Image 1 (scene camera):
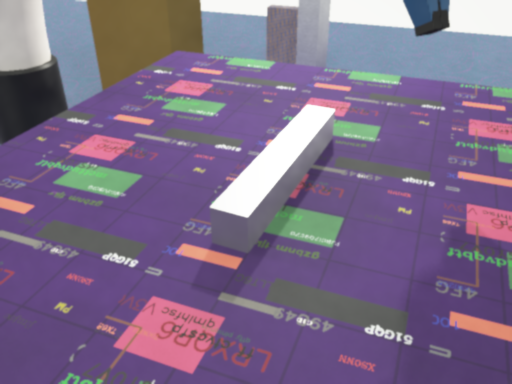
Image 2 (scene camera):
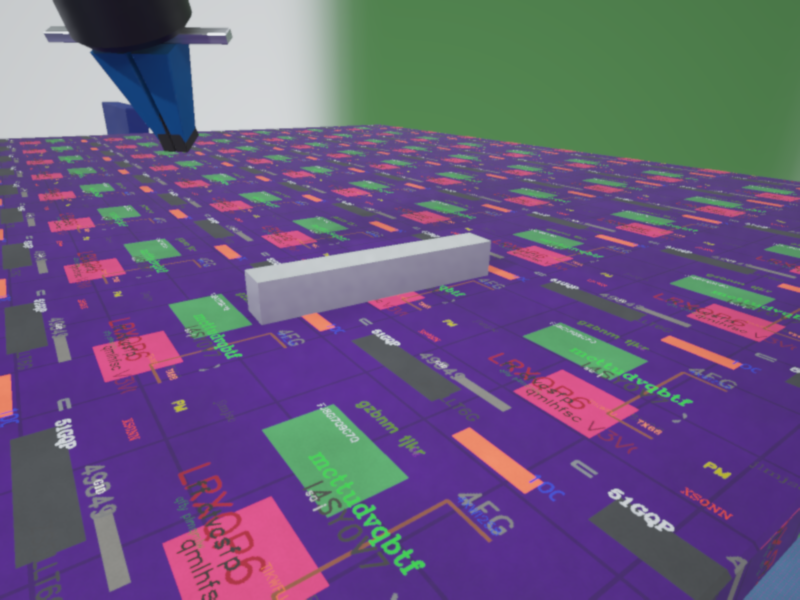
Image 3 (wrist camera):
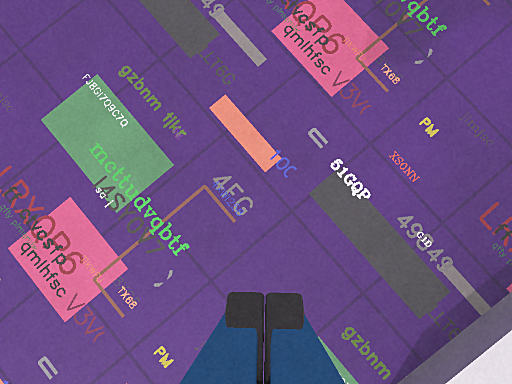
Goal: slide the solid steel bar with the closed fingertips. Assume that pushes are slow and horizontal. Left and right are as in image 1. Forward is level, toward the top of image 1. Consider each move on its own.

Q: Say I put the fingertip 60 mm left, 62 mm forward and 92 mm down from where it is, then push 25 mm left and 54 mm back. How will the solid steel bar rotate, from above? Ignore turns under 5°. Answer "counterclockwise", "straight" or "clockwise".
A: straight

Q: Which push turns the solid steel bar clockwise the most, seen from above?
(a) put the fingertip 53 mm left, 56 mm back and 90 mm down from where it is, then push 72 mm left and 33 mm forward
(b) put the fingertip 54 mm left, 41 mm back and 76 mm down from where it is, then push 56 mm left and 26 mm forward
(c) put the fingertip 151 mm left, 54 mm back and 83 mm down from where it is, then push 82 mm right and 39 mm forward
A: (c)

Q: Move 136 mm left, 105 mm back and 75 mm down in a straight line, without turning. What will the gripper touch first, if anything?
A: The solid steel bar
